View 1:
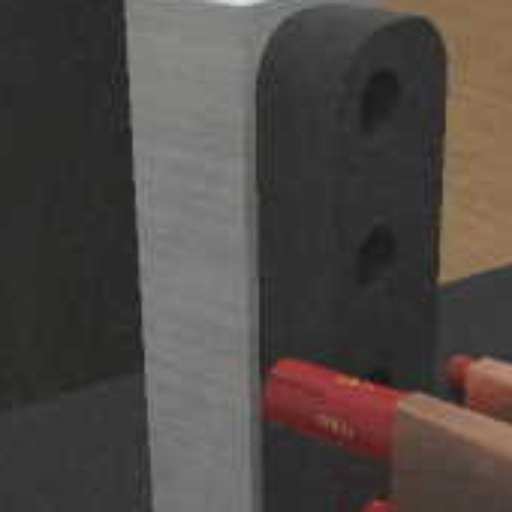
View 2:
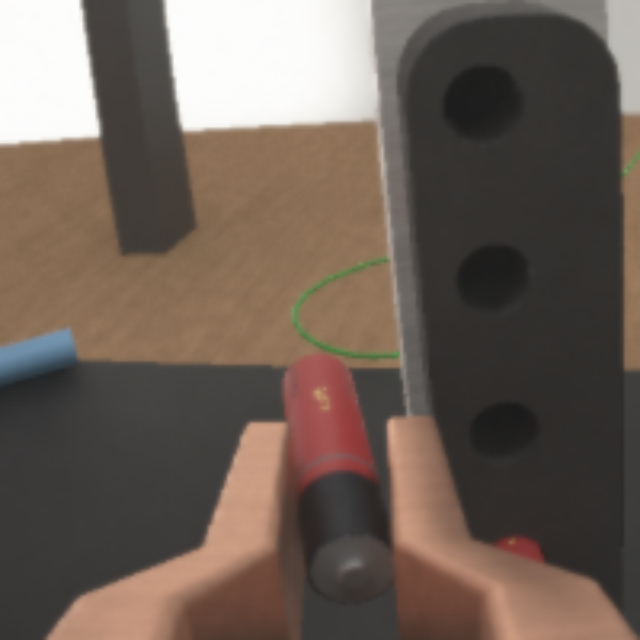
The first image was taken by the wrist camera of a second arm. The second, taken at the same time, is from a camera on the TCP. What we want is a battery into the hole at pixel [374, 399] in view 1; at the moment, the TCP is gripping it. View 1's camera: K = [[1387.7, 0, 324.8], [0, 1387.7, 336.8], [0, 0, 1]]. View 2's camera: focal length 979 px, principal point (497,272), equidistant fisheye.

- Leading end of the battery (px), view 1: (278,389)
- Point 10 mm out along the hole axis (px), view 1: (422,416)
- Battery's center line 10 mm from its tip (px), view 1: (333,407)
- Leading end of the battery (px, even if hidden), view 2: (317,384)
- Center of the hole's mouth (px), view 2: (504,434)
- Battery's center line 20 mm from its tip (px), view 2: (330,455)
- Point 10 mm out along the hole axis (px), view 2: (516,467)
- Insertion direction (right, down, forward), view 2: [-0.17, -0.36, 0.92]
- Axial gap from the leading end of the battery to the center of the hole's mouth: 0.1 cm
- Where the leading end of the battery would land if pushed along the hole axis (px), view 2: (317,380)
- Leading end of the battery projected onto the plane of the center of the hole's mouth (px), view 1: (272,387)
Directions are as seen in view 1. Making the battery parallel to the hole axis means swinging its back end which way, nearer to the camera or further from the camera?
Nearer
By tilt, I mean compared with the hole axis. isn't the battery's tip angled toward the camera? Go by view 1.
yes
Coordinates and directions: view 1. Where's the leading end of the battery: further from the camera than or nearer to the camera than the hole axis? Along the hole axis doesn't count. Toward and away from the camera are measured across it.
Nearer
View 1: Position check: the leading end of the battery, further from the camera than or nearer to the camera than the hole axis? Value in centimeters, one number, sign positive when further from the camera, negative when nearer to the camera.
-3.1
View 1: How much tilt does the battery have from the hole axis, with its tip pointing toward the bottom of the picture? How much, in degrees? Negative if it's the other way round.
1
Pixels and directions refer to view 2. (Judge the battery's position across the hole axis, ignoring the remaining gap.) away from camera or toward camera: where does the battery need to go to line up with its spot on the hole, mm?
away from camera, 15 mm
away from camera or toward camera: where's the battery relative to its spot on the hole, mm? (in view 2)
toward camera, 15 mm
